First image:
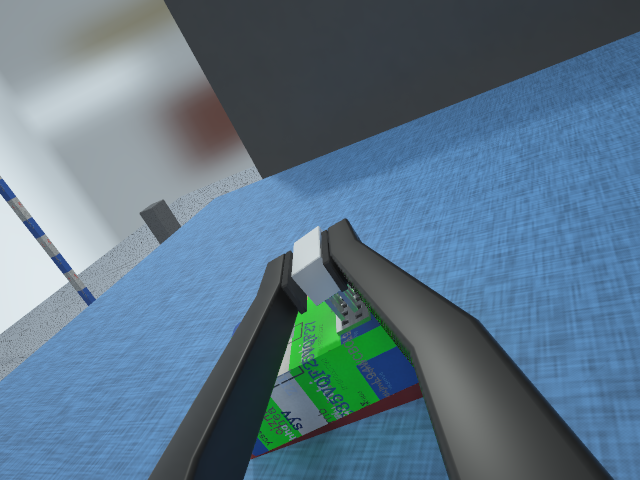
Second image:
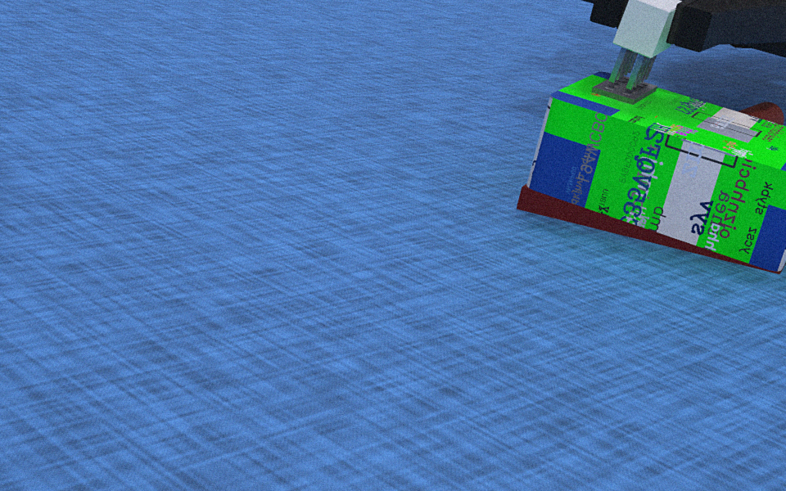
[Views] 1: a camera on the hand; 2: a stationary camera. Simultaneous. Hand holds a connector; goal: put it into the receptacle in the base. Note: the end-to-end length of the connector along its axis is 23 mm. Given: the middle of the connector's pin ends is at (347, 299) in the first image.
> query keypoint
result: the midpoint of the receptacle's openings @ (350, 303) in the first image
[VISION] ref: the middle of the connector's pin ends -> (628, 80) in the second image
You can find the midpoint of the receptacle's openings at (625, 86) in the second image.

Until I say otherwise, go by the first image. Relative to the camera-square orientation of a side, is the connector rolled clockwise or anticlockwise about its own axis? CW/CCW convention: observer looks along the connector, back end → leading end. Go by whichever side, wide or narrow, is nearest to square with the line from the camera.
Clockwise
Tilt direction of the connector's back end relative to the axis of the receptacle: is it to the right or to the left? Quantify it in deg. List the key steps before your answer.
Leading end at (347, 299)
20 mm back along its center line: (311, 256)
If it were straight, that would be at (316, 253)
The difference has a component of 5.7 px to the left
At about 3.04 px/mm, that's 5.7 / 3.04 = 1.9 mm
Its back end leans asin(1.9 / 20) = 5° that way, so its leading end points to the right
=> Left, 5°
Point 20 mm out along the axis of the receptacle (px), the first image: (320, 257)
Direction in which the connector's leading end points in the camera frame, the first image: [0.60, 0.73, 0.32]
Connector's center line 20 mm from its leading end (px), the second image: (655, 11)
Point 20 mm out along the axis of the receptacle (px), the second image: (645, 16)
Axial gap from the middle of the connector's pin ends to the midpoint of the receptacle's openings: 1.9 mm
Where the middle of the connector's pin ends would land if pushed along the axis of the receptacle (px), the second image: (626, 86)
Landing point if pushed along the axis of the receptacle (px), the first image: (350, 303)
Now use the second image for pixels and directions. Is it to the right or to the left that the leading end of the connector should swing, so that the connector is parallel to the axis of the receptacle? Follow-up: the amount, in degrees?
Right, 5°
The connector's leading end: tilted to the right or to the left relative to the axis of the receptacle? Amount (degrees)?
Left, 5°
